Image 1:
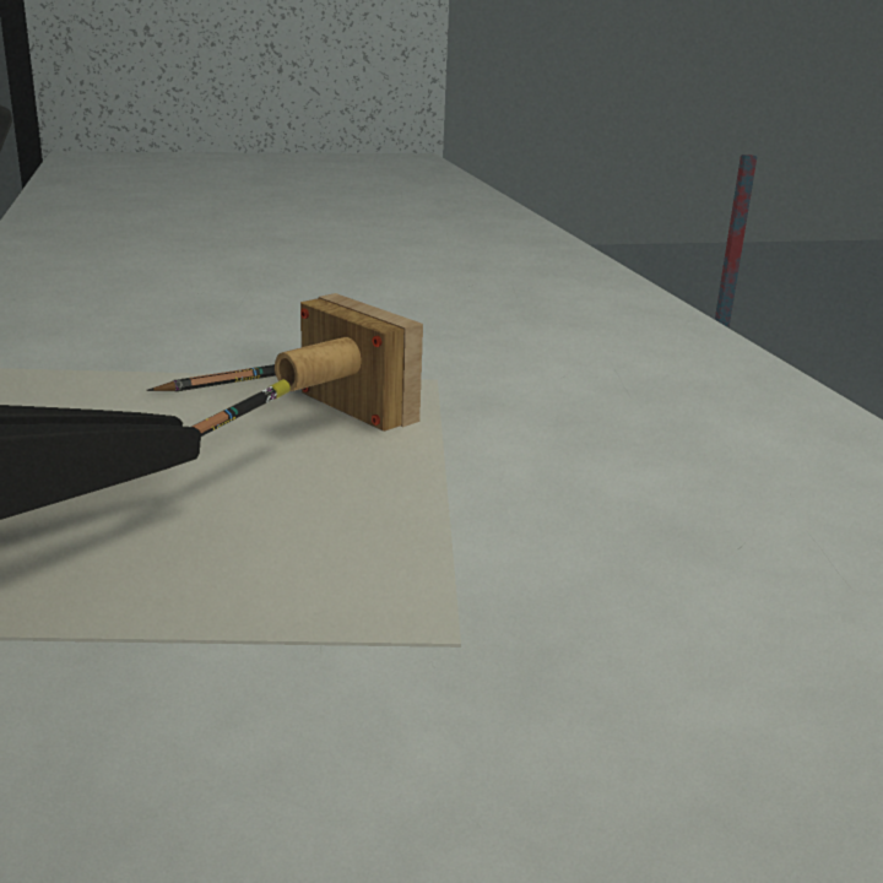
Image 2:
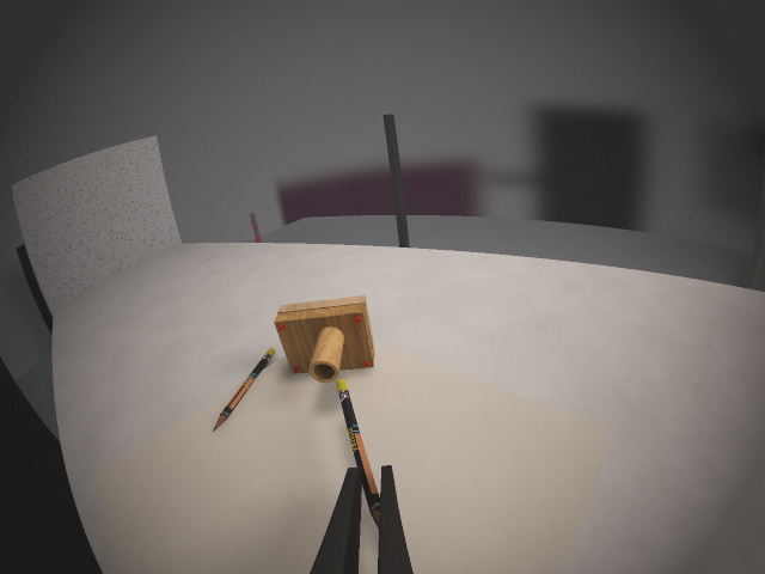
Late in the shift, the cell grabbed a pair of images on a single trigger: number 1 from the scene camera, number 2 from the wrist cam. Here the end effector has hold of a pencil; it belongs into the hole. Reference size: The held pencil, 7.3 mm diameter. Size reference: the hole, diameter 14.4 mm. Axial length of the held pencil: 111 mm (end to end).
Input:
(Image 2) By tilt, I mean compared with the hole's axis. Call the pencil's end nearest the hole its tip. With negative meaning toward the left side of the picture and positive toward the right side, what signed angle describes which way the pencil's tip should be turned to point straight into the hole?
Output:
+14.7°

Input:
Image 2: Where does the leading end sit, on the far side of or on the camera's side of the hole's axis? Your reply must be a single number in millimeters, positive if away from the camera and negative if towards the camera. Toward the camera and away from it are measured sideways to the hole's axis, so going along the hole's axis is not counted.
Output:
-2.9

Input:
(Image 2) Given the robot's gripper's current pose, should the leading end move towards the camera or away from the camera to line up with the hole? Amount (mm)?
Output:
away, 2.9 mm
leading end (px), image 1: (285, 385)
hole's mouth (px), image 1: (285, 372)
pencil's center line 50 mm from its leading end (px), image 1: (218, 420)
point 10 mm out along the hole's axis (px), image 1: (270, 376)
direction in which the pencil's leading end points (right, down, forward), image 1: [0.52, -0.37, 0.77]
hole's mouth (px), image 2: (323, 372)
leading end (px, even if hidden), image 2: (341, 382)
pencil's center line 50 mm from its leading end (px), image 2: (356, 441)
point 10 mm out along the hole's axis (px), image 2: (321, 382)
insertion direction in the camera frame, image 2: [0.00, -0.44, 0.90]
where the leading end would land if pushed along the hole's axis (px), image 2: (342, 372)
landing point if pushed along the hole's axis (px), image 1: (300, 381)

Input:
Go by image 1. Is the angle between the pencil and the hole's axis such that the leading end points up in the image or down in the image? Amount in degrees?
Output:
up, 8.5 degrees
